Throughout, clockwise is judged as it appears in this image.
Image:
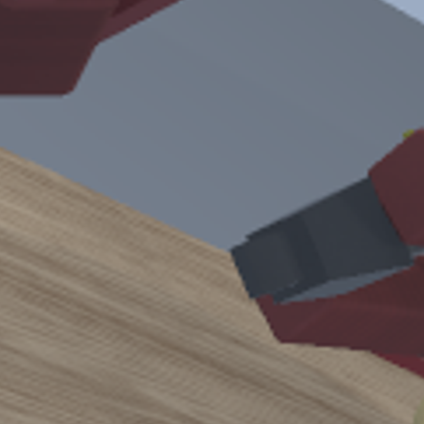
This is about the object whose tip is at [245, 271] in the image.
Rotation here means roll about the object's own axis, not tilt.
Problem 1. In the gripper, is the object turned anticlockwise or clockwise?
Clockwise

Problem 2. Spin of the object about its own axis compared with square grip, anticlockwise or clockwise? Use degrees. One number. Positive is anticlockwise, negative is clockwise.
-14
